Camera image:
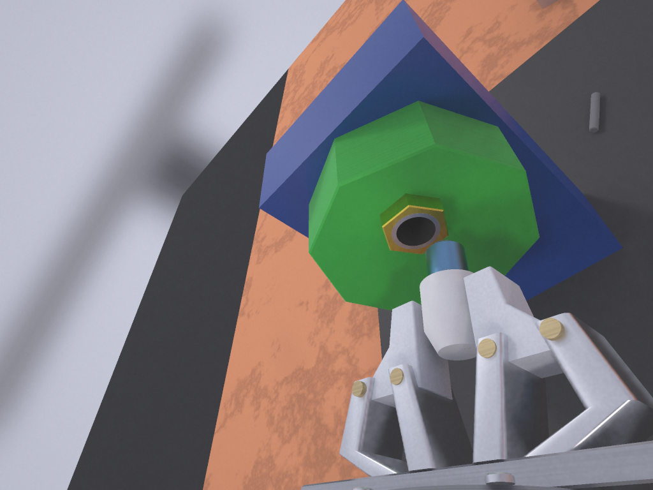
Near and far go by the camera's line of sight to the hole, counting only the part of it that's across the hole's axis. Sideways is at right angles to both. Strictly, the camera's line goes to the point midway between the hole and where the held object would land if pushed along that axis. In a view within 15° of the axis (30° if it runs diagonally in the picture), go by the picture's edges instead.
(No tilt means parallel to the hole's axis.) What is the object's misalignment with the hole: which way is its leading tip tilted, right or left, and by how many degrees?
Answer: Right, 7 degrees
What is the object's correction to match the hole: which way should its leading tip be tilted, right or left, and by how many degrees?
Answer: Left, 7 degrees
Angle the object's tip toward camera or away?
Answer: away
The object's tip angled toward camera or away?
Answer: toward
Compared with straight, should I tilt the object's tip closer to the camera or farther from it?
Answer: Farther from the camera.
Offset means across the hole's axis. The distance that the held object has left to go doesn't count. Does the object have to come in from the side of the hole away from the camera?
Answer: Yes
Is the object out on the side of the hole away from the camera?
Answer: Yes
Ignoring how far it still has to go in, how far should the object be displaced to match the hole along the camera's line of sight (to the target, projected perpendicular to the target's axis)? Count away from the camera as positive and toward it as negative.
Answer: -3 mm
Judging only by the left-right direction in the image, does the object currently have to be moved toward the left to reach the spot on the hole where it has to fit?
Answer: Yes
